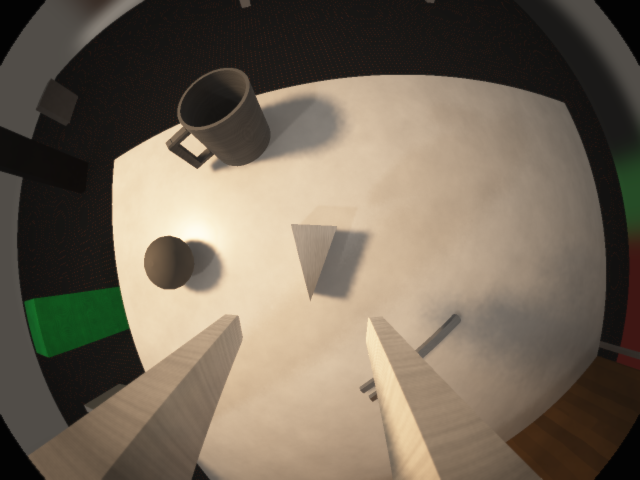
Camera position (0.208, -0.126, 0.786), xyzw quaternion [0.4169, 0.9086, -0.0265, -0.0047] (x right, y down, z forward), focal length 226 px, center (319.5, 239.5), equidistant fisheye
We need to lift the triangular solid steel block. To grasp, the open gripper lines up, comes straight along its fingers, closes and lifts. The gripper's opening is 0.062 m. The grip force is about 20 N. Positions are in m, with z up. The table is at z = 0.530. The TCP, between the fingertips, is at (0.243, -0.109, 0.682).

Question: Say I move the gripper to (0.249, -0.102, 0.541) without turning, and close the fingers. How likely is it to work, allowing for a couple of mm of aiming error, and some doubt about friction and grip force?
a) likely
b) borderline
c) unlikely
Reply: b
